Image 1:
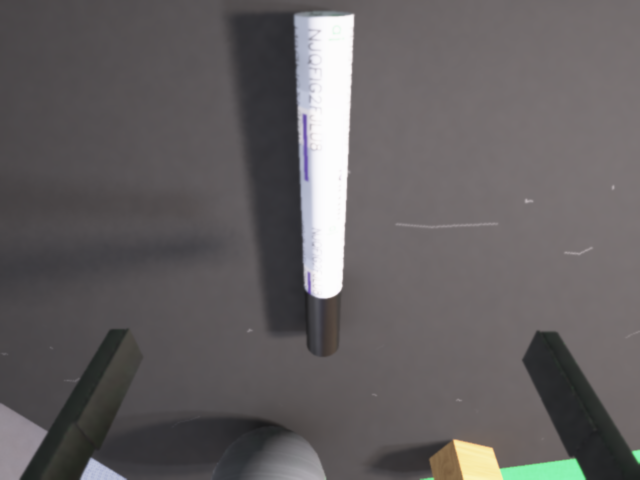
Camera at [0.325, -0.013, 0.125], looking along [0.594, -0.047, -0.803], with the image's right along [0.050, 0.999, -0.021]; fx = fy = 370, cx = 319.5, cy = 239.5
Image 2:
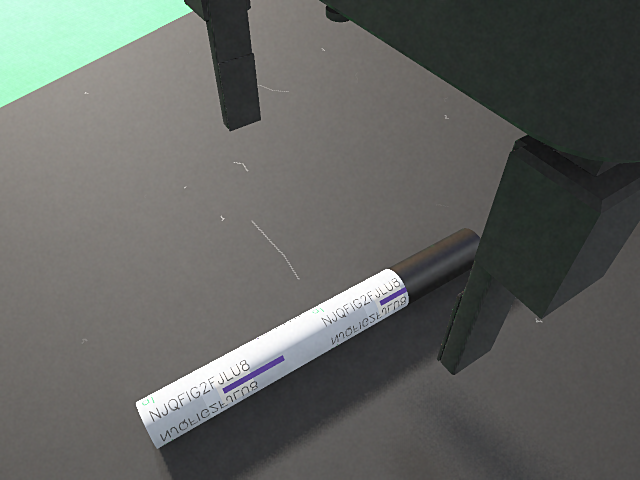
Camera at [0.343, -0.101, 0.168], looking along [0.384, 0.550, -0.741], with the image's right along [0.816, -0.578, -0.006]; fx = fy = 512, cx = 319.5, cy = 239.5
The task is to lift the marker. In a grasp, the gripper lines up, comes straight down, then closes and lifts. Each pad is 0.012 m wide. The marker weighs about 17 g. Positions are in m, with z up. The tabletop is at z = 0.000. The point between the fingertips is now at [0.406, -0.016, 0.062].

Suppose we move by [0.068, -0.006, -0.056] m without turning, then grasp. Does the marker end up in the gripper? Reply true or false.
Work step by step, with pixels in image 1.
Open fingertips: [217, 338] and [427, 339]
Their height above the table: 0.006 m
Way in: clear.
The fingers overlap it by 0.010 m from their tips.
Width at the pads: 0.015 m
Once gripped, the pads press on it head-on.
Weight: about 17 g
Center of mass: [323, 227], 0.068 m horizontally from the middle of where it's gripped
The pads can hold that.
Answer: true
